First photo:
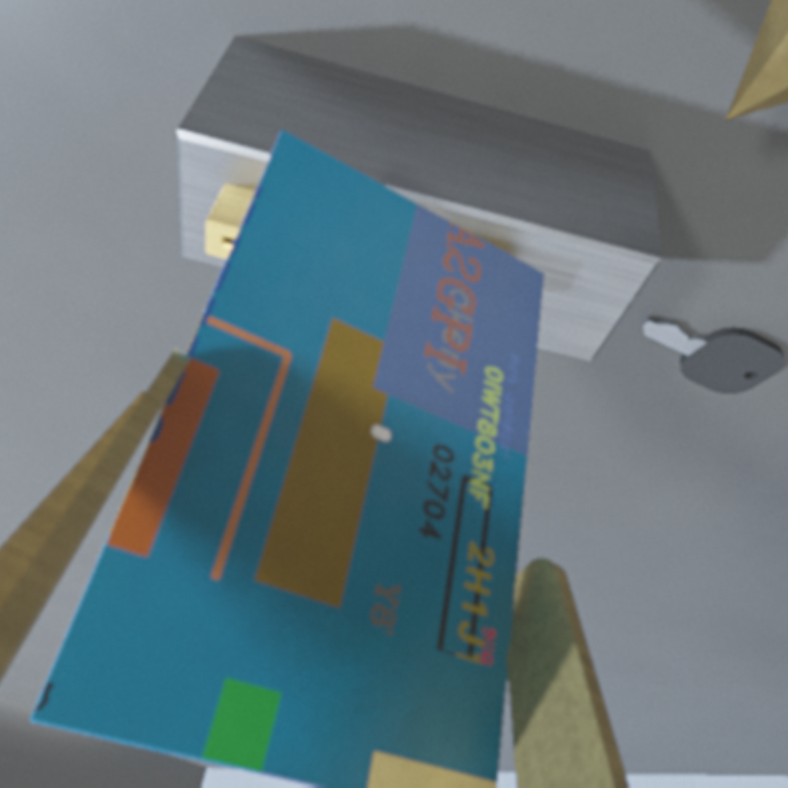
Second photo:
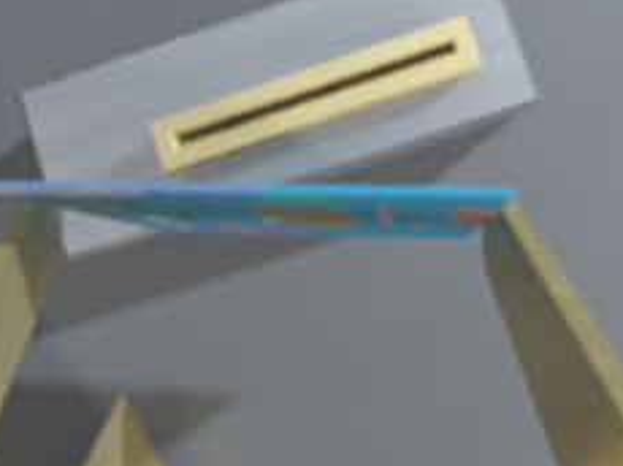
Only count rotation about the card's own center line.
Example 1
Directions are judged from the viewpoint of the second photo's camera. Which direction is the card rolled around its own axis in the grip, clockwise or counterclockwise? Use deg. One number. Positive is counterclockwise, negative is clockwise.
0
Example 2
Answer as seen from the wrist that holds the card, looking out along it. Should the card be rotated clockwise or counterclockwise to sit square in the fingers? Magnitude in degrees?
0°
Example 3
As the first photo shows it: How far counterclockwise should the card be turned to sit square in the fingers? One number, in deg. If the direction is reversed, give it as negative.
0
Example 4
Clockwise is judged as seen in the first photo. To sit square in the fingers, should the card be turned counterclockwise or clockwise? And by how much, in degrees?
0°
